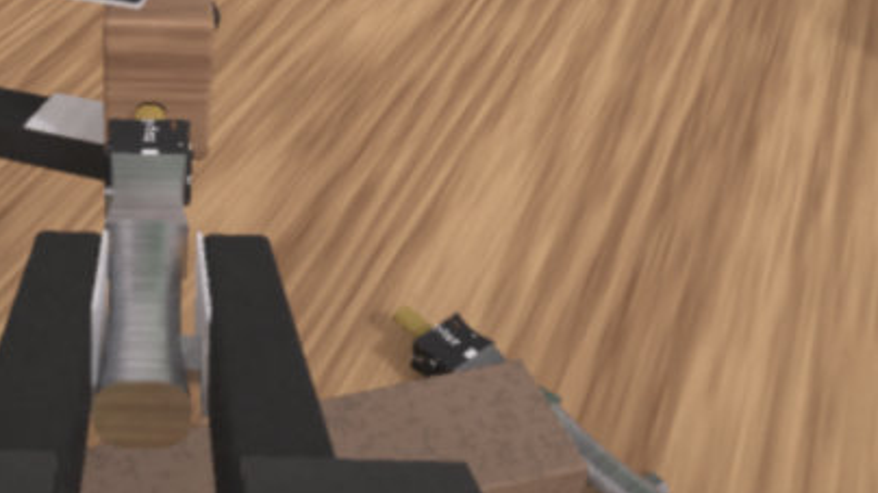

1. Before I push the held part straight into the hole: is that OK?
Yes. It's lined up and straight, so slide it straight in.
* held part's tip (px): [149, 112]
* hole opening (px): [150, 111]
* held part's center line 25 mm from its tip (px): [147, 182]
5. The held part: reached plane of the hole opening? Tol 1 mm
yes
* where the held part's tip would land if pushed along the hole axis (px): [149, 111]
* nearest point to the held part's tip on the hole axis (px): [150, 112]
